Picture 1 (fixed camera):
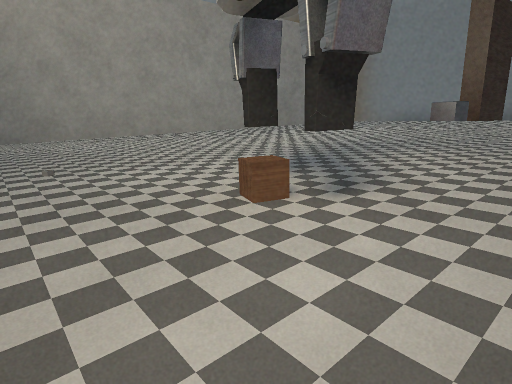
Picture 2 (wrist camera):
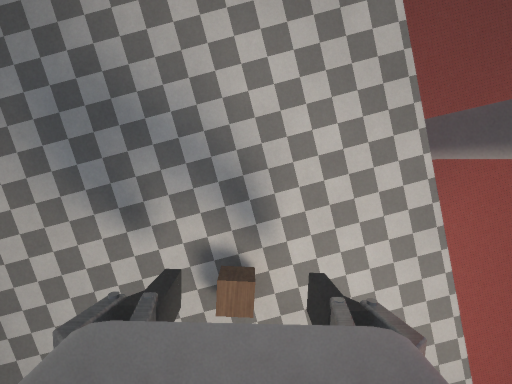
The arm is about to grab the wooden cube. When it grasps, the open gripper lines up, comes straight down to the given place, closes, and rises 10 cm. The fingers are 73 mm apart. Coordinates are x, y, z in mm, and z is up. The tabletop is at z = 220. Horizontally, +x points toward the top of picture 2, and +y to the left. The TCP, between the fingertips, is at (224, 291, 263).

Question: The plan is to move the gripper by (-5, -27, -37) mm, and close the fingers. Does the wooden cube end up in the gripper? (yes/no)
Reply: no
